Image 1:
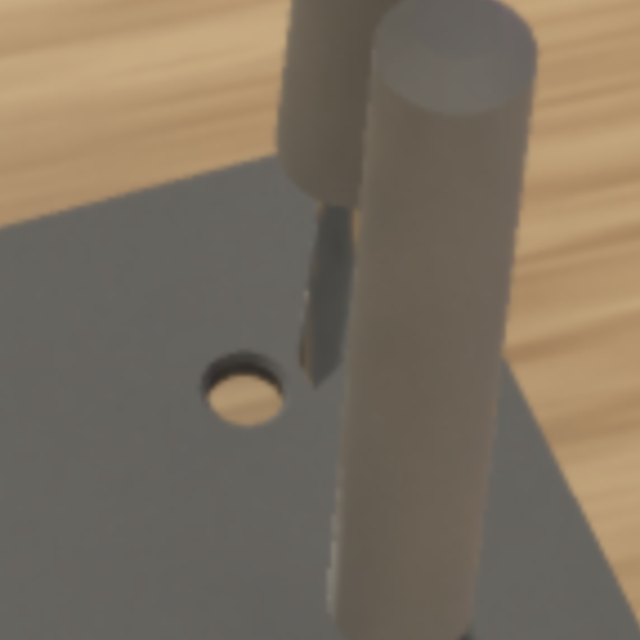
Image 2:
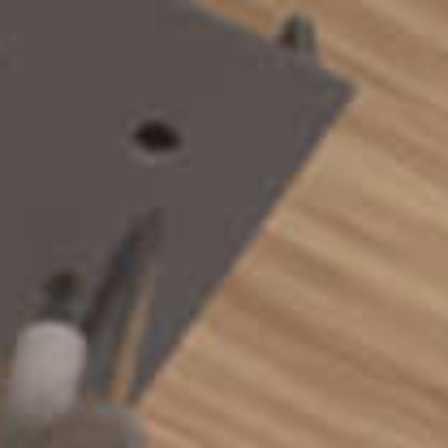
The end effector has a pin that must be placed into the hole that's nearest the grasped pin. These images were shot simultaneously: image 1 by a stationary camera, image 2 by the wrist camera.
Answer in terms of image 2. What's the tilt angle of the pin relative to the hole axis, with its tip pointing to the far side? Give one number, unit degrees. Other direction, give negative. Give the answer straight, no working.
-7.7
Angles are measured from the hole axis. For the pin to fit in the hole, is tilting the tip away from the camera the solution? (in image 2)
Yes
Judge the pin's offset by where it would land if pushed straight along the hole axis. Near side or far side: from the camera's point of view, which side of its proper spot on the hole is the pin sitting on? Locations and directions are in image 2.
Far side
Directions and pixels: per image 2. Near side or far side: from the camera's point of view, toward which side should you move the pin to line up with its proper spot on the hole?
Near side
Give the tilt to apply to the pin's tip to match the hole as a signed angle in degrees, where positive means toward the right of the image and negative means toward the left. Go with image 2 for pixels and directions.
-6.1°
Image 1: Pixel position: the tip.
(315,385)
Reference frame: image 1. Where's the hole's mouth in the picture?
(246,388)
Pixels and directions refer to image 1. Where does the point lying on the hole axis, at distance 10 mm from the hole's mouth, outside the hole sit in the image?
(251,292)
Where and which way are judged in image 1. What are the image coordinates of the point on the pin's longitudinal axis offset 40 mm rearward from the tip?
(360,61)
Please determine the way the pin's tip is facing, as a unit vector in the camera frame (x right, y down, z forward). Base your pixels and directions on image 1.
[0.01, 0.56, 0.83]
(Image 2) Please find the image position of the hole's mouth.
(155,143)
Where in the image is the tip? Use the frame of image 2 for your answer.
(158,203)
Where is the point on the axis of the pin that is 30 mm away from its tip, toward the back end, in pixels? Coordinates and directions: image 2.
(106,424)
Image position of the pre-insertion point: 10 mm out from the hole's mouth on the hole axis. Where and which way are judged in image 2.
(150,194)
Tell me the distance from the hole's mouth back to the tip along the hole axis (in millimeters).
4.5 mm
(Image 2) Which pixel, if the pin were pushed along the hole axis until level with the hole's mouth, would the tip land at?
(159,180)
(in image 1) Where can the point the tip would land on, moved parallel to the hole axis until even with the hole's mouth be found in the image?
(312,429)
